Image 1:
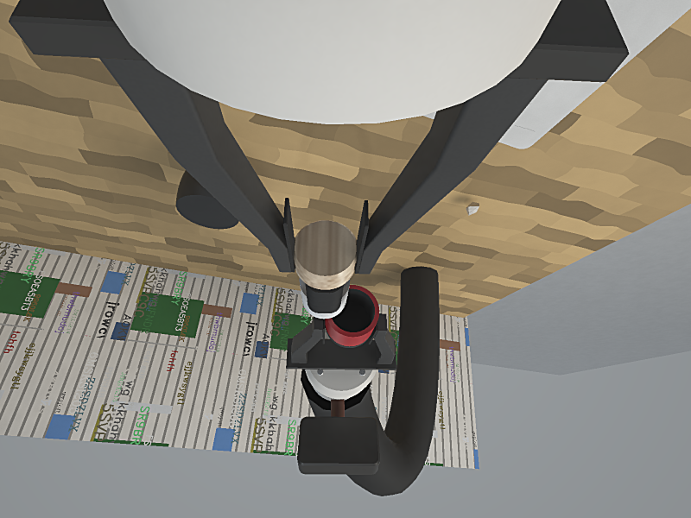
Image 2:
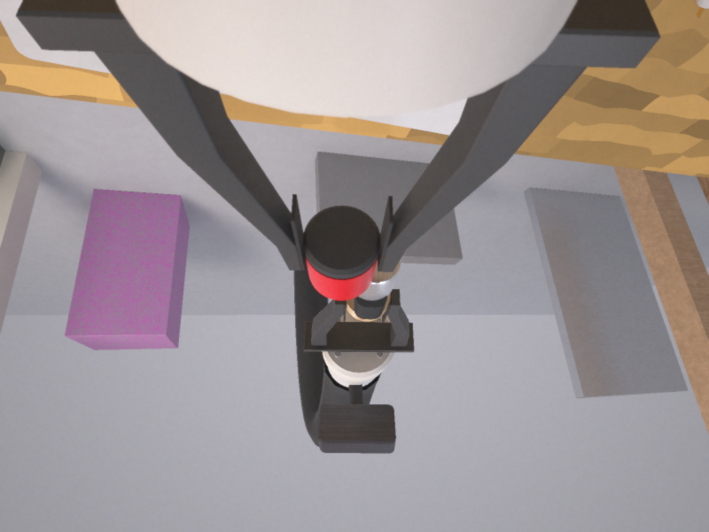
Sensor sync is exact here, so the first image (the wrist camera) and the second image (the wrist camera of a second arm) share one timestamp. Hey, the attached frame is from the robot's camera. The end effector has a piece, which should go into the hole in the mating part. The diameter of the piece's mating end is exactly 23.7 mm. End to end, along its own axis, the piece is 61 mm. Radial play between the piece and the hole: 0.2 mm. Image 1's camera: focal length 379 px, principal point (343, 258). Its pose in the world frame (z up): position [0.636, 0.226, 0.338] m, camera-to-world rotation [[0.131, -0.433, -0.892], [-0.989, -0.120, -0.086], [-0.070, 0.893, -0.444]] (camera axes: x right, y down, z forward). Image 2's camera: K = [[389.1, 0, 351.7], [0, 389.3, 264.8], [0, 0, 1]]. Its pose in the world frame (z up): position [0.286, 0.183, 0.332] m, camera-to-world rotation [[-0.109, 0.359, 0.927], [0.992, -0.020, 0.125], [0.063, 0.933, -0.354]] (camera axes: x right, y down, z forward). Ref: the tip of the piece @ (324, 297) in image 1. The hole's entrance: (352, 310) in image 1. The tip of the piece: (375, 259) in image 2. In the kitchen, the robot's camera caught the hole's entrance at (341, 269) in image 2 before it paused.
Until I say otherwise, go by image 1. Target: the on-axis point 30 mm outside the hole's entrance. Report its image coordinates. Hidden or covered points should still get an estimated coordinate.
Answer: (357, 291)
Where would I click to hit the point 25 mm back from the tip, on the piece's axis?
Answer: (324, 280)
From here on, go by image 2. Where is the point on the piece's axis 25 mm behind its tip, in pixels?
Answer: (371, 279)
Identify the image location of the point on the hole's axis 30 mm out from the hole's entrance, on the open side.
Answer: (341, 291)
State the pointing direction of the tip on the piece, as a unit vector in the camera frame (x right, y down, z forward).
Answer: [0.03, -0.39, -0.92]
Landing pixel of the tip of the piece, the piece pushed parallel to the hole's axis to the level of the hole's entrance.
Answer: (375, 257)
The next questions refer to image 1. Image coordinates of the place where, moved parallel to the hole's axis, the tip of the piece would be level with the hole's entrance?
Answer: (324, 298)
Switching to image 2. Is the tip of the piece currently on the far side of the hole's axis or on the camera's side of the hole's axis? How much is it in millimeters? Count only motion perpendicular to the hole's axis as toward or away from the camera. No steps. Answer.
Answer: 7.6 mm to the far side
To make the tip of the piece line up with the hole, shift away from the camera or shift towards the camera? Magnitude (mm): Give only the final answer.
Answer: 7.6 mm towards
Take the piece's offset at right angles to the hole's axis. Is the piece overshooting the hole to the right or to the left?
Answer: right
